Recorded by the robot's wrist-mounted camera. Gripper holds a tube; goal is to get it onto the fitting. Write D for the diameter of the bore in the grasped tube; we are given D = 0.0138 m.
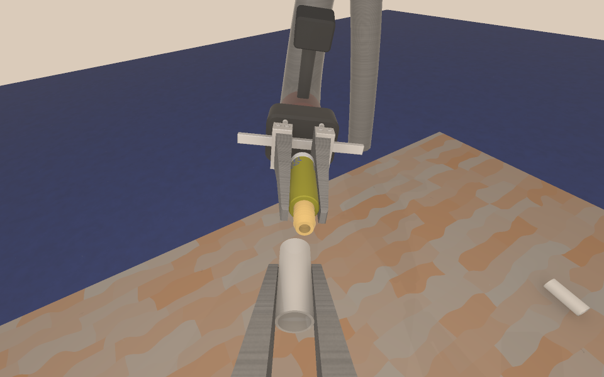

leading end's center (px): (295, 248)
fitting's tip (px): (304, 228)
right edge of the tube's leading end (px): (310, 248)
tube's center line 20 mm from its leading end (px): (294, 279)
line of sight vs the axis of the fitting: 41°
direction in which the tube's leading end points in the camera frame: [-0.02, -0.54, 0.84]
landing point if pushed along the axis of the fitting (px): (295, 231)
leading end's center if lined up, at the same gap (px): (305, 246)

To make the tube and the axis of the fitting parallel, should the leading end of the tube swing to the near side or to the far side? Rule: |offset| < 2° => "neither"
neither

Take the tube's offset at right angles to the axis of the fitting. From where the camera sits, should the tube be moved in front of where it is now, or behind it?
in front

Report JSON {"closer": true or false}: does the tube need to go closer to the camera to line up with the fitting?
{"closer": true}
